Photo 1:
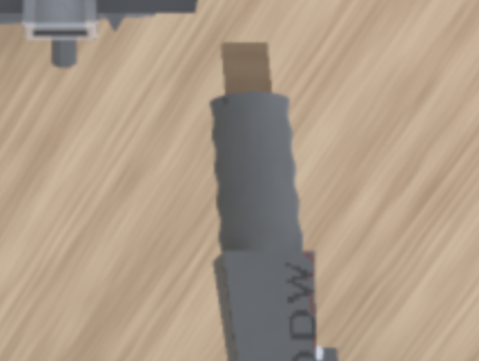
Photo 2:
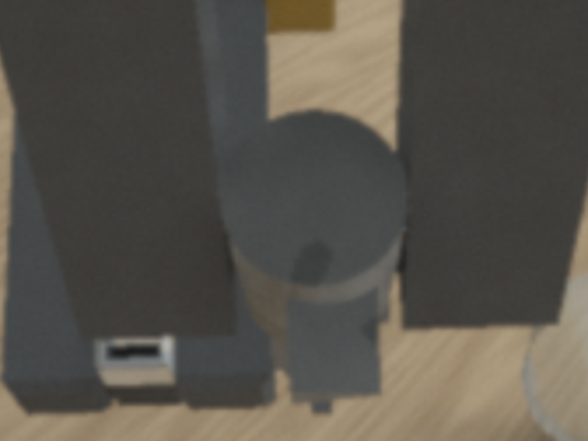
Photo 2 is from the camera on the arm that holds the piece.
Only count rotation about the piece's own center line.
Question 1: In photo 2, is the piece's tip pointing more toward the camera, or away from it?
Away
